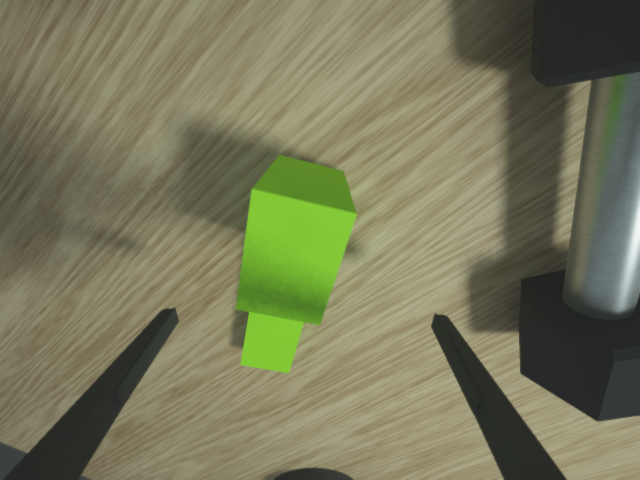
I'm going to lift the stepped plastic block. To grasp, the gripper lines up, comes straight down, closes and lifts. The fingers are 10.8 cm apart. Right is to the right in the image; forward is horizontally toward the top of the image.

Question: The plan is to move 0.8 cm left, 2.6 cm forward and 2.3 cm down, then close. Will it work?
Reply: Yes

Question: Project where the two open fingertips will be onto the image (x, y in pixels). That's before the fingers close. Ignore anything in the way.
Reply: (170, 234) and (406, 240)

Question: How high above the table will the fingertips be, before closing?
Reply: 1.9 cm
